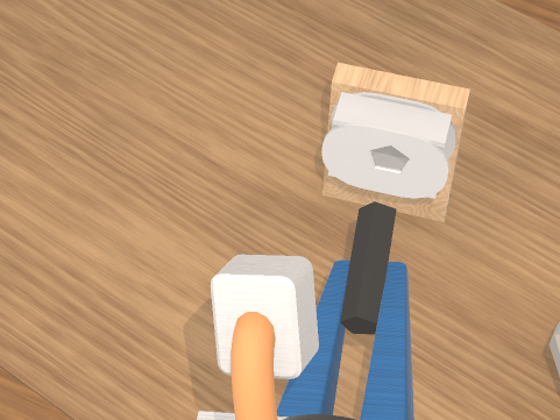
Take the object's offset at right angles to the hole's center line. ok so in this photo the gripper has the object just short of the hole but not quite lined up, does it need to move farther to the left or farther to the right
farther to the left
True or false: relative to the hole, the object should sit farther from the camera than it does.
True
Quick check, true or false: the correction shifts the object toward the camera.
False
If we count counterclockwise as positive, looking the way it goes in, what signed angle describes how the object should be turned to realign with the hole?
-15°
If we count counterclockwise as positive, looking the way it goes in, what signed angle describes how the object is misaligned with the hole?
15°
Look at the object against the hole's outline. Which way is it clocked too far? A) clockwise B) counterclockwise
B
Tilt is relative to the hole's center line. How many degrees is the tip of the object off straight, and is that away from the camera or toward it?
6°, toward the camera
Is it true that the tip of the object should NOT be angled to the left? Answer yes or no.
yes
